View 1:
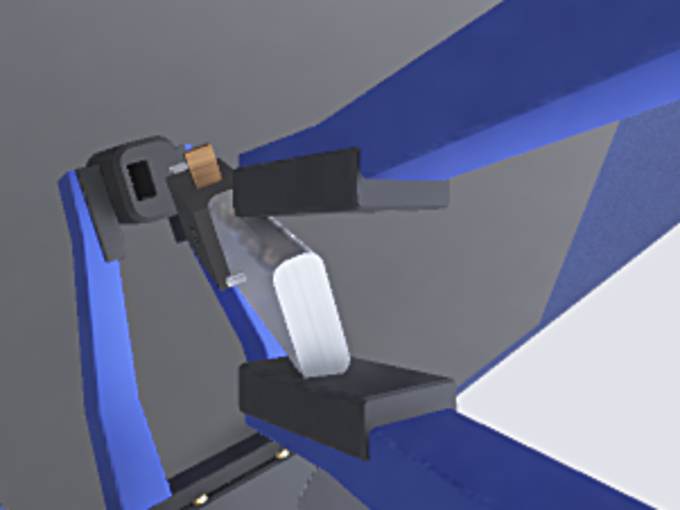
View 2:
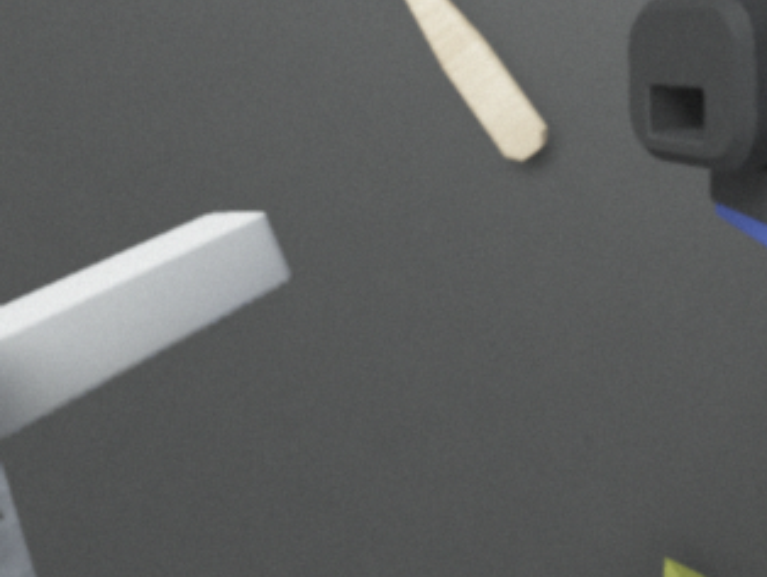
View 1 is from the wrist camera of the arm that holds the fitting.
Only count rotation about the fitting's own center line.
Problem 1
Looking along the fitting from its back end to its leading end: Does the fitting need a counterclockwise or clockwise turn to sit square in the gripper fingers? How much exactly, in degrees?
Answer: 20 degrees clockwise

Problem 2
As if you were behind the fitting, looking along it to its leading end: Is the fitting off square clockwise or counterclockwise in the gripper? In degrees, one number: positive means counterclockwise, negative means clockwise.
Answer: 20

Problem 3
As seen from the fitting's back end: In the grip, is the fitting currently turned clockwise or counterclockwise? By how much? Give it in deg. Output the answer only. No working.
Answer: 20 degrees counterclockwise

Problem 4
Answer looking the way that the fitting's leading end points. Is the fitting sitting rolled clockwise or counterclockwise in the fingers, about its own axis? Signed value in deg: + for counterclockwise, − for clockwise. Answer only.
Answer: 20
